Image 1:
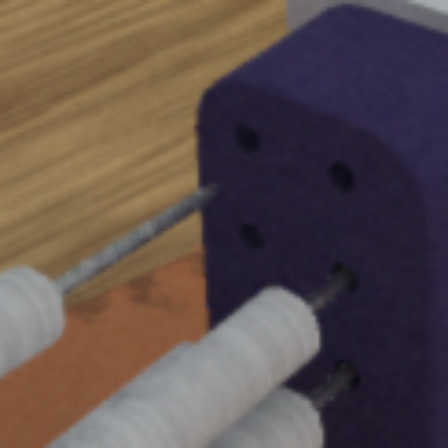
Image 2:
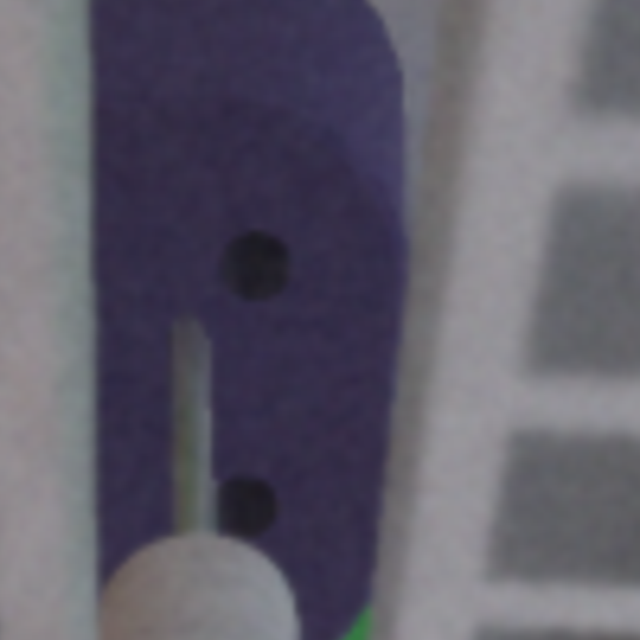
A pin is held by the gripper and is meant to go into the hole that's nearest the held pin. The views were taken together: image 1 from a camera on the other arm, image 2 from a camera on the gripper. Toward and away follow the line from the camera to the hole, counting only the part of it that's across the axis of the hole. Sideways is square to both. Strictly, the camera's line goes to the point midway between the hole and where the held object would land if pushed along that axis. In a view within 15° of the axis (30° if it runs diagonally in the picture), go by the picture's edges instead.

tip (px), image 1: [220, 185]
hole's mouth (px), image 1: [246, 139]
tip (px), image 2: [185, 311]
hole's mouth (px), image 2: [256, 266]
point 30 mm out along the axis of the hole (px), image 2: [242, 548]
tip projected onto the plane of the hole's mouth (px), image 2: [188, 265]
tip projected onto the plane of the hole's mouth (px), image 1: [248, 165]
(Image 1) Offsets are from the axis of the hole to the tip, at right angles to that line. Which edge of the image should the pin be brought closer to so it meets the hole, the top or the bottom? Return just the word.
top
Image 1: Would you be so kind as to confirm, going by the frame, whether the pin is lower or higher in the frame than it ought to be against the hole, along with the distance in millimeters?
Lower, 2.7 mm
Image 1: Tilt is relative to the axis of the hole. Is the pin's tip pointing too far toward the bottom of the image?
Yes
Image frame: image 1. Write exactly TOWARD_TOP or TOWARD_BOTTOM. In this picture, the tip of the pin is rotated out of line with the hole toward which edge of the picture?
TOWARD_BOTTOM
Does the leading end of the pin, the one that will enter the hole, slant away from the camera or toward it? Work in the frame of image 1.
away
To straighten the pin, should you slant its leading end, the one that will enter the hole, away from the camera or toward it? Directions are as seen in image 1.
toward
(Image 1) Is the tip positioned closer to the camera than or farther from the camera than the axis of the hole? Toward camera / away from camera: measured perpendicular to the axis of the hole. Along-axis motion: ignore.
farther
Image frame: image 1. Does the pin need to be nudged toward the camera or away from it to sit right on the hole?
Toward it
